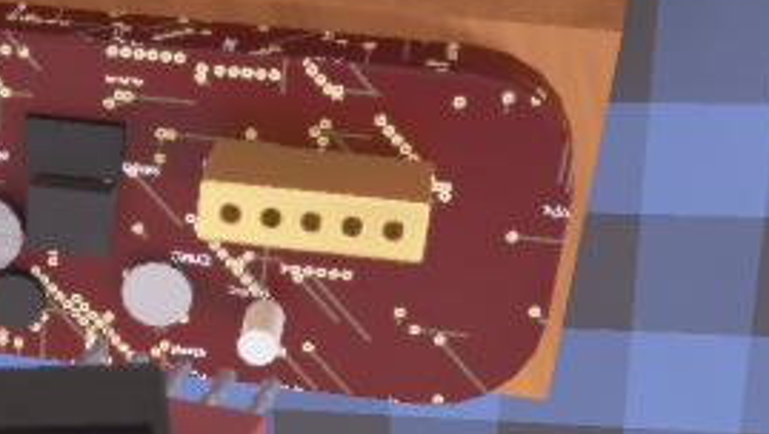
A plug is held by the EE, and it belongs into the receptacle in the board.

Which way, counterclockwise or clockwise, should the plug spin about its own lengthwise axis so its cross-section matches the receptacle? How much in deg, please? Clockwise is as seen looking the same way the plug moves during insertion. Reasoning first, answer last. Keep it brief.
Across its tip, its midline runs from (90, 349) to (280, 386)
Matched to the receptacle, that would run from (90, 345) to (280, 390)
So it's rolled about 2° counterclockwise
Final answer: clockwise, 2°
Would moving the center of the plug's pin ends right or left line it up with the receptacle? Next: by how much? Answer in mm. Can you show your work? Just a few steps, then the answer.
Tip at (183, 367), receptacle at (310, 223)
Gap along the axis ≈ 26.8 mm
Pushed straight in, it lands at (227, 215)
Its miss has a component of 82.9 px left
Scale that way ≈ 11.62 px/mm
Offset = 82.9 / 11.62 = 7.1 mm
Final answer: right, 7.1 mm
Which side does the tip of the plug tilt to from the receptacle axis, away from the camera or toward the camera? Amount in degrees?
0°
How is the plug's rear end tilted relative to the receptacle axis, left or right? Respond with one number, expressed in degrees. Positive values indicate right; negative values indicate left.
-13
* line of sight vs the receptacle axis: 26°
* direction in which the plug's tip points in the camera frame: [0.41, -0.50, 0.76]
